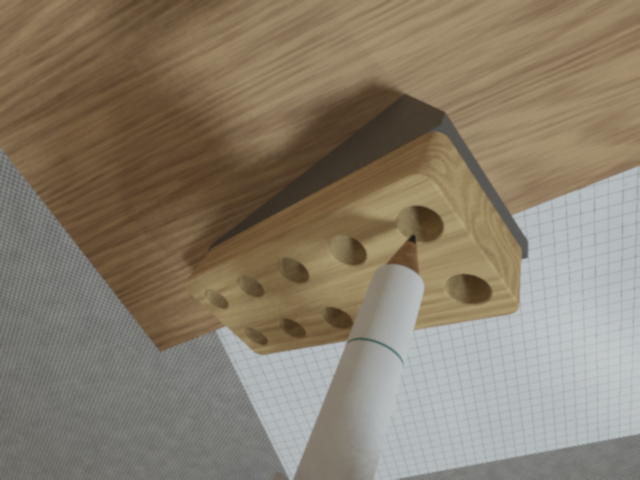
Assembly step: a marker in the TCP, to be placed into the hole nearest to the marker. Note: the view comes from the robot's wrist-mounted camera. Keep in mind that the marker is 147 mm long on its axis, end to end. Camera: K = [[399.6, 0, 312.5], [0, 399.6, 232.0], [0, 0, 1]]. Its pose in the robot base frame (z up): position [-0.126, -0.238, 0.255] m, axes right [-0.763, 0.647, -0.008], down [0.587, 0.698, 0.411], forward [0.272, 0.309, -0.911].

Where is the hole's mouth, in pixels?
[418, 225]
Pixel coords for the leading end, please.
[413, 236]
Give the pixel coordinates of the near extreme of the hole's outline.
[424, 207]
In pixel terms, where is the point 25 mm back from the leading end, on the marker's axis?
[397, 285]
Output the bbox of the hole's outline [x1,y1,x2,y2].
[395, 206, 442, 243]
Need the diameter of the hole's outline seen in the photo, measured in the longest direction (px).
48
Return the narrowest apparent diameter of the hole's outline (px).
36
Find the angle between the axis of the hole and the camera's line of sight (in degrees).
40
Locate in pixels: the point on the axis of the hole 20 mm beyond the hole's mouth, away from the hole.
[407, 260]
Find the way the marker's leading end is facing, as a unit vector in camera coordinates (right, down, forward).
[0.38, -0.64, 0.66]
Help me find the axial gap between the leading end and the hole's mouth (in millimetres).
7.6
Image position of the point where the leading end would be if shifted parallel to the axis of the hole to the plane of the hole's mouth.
[417, 223]
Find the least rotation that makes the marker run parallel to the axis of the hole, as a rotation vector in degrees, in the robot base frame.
[1, -1, 0]
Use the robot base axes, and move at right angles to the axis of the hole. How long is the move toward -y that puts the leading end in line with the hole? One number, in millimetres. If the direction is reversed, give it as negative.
-1.0
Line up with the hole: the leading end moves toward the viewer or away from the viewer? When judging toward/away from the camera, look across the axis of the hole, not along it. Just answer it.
away
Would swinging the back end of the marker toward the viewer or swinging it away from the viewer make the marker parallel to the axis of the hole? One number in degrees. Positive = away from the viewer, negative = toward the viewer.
-1
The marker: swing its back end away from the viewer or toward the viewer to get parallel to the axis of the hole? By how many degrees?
1 degree toward
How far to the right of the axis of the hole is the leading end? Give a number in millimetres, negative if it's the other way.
-0.6
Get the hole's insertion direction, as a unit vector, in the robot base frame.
[-0.48, 0.01, -0.88]
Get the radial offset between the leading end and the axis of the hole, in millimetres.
1.0
